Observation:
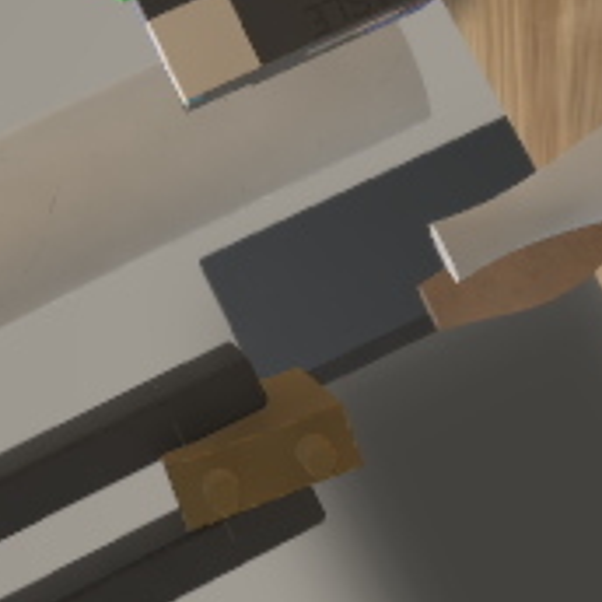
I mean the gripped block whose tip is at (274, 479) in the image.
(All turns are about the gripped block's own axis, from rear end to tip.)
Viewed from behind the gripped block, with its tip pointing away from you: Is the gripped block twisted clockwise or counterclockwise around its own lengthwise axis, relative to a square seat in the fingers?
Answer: counterclockwise
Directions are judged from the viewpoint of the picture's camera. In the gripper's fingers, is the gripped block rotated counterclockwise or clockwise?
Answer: clockwise
